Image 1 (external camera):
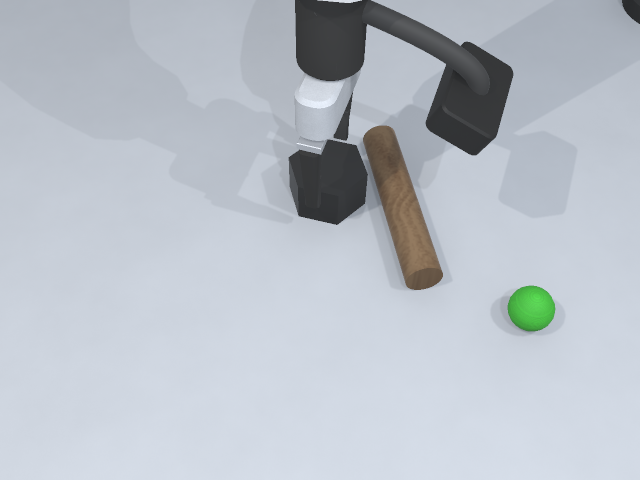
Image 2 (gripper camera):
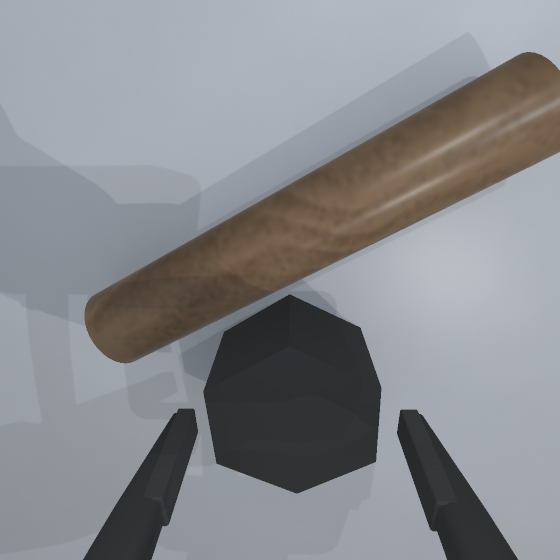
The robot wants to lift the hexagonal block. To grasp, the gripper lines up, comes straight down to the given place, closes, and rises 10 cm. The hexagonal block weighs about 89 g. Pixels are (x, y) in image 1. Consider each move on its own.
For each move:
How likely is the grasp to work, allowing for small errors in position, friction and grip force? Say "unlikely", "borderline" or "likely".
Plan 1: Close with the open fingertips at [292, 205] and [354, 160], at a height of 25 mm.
unlikely
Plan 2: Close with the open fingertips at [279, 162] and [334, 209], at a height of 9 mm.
unlikely
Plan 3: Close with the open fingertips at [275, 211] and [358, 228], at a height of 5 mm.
borderline
